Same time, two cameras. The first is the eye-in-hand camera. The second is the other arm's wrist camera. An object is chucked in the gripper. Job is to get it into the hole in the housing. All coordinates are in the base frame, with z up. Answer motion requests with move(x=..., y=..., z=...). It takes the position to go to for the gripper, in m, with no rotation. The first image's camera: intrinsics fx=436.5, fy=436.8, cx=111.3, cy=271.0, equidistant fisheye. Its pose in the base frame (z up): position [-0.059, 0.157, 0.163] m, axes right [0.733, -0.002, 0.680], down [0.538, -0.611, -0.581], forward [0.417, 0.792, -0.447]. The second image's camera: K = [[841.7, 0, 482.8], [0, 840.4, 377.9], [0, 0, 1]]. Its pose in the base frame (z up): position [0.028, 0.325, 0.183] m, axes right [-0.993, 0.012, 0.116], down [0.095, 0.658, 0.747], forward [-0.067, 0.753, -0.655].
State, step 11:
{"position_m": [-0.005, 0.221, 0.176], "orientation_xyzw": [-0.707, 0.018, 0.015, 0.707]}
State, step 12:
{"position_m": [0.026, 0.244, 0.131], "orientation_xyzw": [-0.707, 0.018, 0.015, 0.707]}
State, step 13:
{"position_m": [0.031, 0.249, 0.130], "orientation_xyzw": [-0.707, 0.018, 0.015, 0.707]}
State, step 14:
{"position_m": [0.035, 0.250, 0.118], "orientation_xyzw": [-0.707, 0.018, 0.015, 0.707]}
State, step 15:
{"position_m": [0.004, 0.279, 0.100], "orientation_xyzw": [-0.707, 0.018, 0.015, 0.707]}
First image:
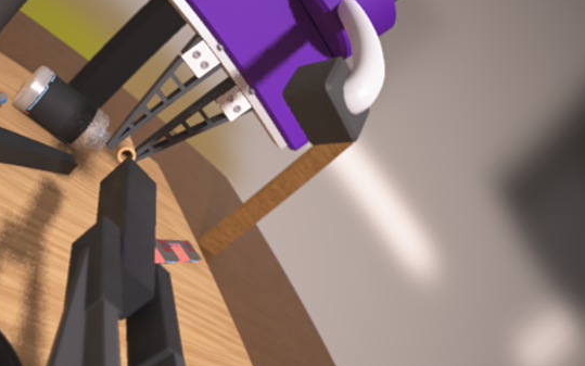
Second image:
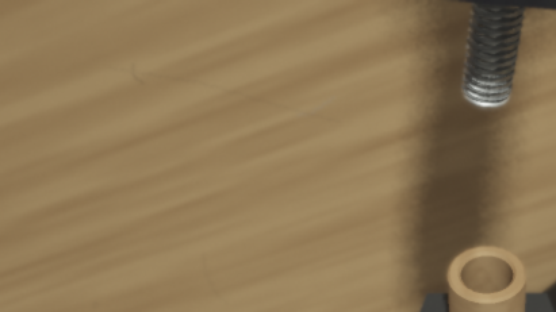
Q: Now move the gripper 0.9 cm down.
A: move(x=0.004, y=0.279, z=0.091)

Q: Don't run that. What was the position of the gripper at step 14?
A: [0.035, 0.250, 0.118]

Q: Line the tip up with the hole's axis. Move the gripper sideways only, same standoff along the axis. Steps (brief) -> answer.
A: Now at [0.004, 0.279, 0.100]
Move by [0.000, 0.000, 0.001]
x: 0.004 + 0.000 = 0.004
y: 0.279 + 0.000 = 0.279
z: 0.100 + 0.001 = 0.101
Answer: move(x=0.004, y=0.279, z=0.101)

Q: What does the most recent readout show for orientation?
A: [-0.707, 0.018, 0.015, 0.707]
